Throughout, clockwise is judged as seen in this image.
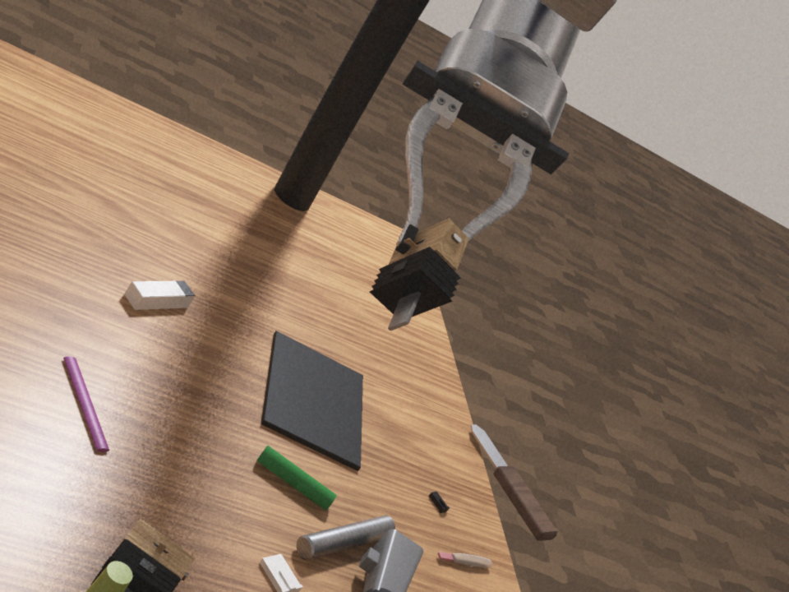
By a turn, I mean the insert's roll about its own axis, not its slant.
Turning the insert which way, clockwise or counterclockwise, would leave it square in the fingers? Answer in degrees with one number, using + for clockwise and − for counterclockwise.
-20

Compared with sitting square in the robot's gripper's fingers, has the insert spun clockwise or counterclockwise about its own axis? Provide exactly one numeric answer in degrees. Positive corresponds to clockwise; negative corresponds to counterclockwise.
20
